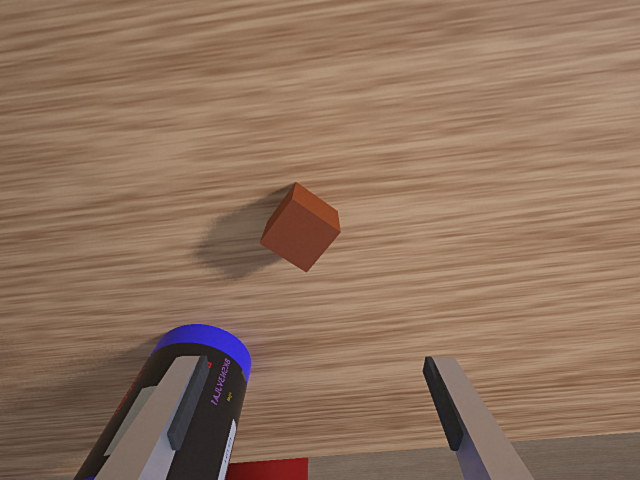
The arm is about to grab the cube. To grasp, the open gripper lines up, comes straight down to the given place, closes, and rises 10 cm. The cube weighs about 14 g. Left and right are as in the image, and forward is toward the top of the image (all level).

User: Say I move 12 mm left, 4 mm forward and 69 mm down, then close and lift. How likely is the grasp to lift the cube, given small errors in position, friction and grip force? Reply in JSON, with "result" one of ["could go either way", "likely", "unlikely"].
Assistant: {"result": "could go either way"}
